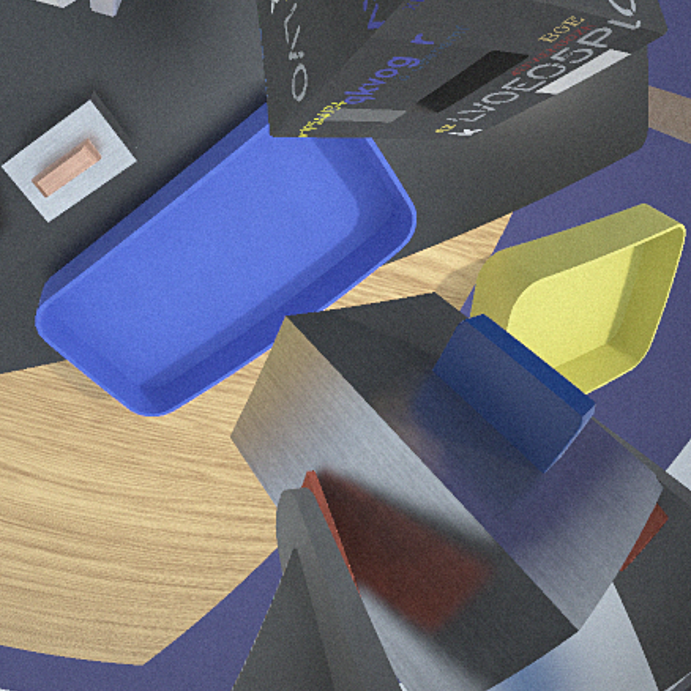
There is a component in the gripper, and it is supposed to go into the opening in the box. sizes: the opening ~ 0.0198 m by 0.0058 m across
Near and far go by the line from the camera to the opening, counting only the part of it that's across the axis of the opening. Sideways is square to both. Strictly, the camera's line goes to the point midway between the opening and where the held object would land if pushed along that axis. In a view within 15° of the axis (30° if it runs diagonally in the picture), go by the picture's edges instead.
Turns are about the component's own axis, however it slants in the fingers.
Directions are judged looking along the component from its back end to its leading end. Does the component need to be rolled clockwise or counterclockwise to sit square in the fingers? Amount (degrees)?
Counterclockwise, 20 degrees
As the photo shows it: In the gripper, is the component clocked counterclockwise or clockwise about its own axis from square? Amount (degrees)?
Counterclockwise, 20 degrees
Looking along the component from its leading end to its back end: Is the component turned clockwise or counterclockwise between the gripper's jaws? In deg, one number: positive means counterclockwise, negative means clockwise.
20
